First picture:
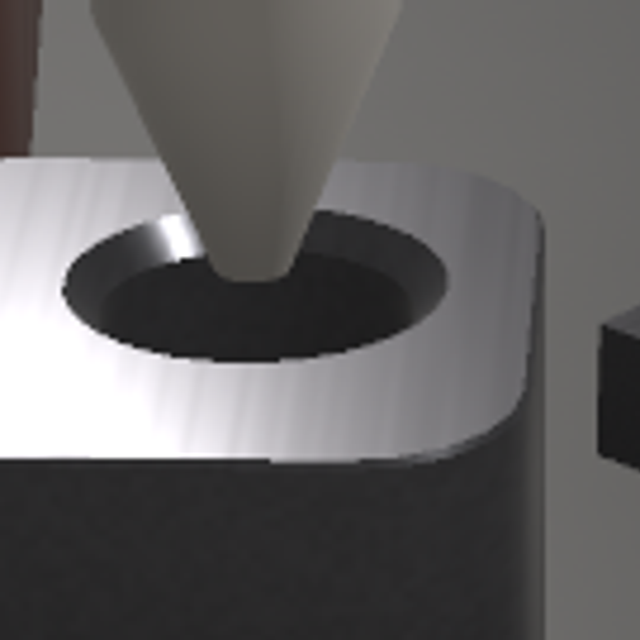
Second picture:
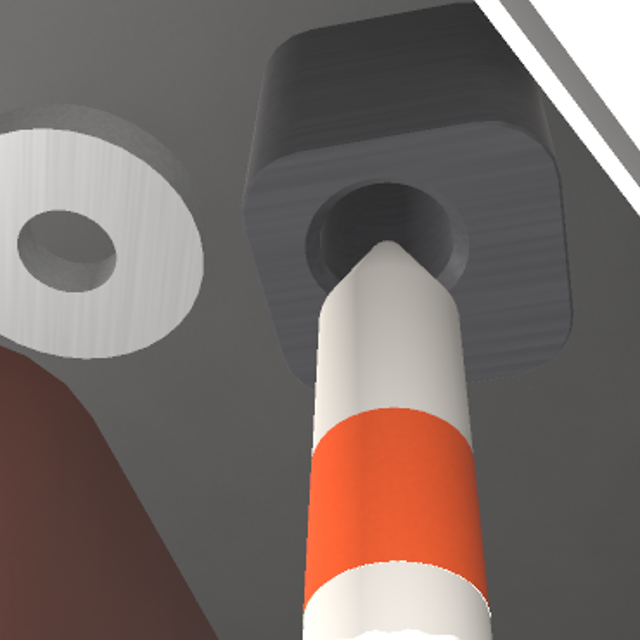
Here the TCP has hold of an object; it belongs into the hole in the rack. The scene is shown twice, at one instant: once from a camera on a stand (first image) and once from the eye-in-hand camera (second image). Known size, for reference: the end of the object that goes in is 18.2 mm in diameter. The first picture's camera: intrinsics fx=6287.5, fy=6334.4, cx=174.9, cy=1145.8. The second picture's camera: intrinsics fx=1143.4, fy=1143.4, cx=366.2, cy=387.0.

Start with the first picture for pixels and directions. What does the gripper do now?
It's lined up and straight, so guide it straight in.
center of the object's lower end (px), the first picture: (252, 266)
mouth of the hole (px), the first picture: (255, 282)
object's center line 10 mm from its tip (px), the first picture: (248, 109)
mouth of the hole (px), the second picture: (387, 249)
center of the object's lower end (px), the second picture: (387, 254)
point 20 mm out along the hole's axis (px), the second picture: (388, 335)
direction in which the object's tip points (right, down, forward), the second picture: [0.00, -0.65, 0.76]
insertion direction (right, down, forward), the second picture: [0.00, -0.64, 0.76]
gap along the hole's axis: 1.0 mm
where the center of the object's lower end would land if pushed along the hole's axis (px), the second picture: (387, 250)
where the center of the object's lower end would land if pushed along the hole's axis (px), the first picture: (252, 282)
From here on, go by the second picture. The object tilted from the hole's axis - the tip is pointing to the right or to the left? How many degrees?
0 degrees
